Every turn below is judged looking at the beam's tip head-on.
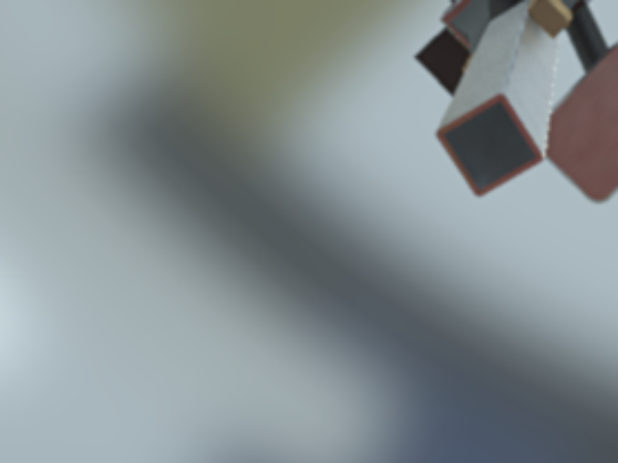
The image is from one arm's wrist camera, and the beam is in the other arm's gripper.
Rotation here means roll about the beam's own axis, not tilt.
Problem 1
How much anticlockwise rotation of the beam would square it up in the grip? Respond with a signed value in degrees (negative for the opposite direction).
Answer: +12

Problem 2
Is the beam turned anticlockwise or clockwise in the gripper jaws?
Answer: Clockwise

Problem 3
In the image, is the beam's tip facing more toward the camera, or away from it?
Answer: Toward
